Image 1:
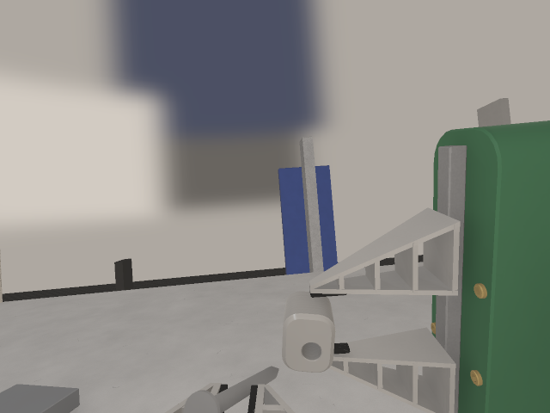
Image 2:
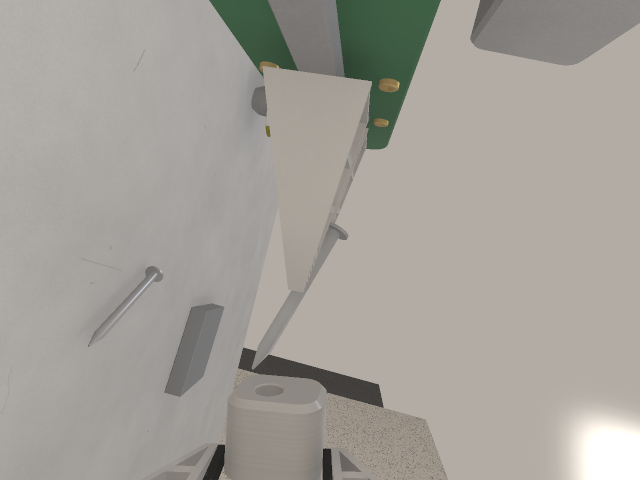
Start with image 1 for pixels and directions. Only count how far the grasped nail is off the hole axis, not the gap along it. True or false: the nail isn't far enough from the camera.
False
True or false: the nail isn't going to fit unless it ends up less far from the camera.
True
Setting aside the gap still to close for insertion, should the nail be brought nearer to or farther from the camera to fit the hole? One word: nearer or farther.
nearer
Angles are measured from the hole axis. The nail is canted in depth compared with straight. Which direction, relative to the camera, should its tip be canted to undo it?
Toward the camera
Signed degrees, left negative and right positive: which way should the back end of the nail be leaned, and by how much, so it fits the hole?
+17°
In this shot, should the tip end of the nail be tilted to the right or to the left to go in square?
It should be tilted to the left.
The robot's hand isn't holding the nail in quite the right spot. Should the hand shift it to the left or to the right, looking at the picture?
It should shift it to the right.
